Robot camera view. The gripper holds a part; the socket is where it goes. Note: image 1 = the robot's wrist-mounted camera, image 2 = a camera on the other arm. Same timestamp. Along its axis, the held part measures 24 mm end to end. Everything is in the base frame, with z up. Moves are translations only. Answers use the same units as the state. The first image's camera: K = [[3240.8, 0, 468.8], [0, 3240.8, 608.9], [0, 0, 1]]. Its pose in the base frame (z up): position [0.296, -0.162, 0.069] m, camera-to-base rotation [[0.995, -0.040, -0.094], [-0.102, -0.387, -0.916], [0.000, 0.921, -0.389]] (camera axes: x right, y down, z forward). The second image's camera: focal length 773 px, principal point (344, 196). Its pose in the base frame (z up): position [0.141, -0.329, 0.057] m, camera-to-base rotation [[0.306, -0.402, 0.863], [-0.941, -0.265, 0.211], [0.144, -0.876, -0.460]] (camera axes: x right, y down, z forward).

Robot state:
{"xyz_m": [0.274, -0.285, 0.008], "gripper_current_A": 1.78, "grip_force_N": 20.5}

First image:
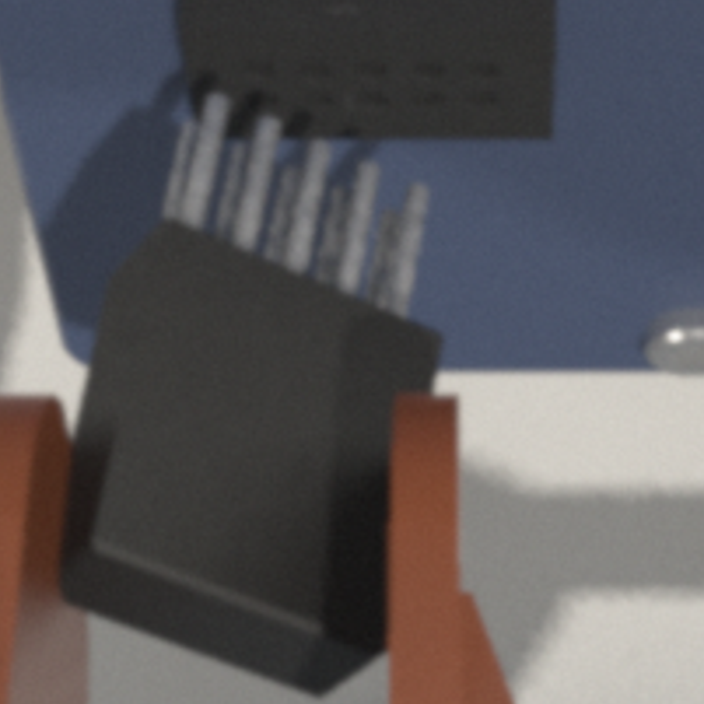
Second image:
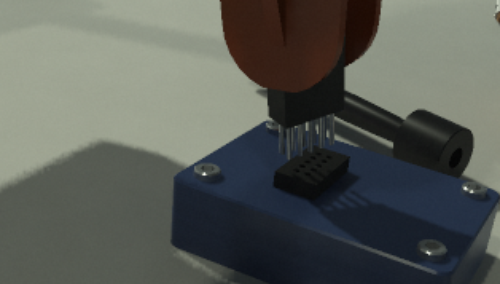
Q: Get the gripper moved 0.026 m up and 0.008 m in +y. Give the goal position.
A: [0.274, -0.277, 0.034]
